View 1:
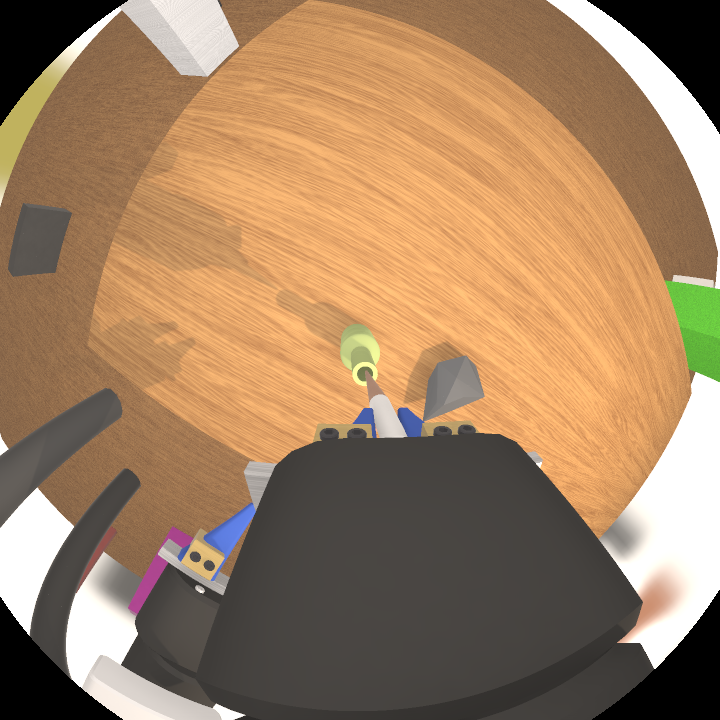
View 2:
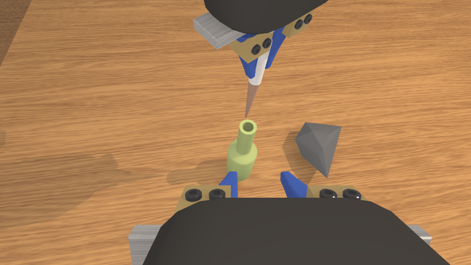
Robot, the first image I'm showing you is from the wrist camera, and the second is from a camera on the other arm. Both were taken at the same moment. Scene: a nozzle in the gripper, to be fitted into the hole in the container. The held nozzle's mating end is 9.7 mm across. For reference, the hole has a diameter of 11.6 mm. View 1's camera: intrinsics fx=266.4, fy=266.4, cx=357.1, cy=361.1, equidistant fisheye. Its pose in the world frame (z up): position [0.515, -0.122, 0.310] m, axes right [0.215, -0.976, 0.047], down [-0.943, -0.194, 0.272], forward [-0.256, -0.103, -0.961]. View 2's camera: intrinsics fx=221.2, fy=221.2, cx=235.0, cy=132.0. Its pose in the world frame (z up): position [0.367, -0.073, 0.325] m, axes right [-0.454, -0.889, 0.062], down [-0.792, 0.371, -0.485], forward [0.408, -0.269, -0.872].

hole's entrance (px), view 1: (365, 374)
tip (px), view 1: (366, 371)
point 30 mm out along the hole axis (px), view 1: (368, 389)
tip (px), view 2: (245, 117)
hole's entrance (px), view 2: (248, 126)
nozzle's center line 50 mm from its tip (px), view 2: (254, 81)
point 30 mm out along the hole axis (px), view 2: (251, 110)
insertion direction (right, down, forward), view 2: [-0.06, 0.48, 0.87]
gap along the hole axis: 12 mm
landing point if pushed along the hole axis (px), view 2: (244, 123)
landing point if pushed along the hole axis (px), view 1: (365, 366)

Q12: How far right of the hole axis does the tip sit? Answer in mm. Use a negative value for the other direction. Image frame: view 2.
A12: -4

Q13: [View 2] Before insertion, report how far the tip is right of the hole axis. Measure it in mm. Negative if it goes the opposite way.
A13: -4

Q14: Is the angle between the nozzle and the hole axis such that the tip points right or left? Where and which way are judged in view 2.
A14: left

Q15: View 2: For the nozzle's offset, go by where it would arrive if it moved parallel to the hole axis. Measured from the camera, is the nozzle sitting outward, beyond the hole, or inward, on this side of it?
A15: Outward

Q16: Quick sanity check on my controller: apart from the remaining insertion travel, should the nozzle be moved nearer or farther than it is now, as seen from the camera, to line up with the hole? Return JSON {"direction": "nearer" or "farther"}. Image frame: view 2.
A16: {"direction": "nearer"}

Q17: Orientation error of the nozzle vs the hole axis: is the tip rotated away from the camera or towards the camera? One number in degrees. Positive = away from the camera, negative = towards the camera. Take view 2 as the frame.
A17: -2.1

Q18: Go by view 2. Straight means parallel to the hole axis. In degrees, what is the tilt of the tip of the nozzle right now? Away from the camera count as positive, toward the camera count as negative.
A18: -2.1°
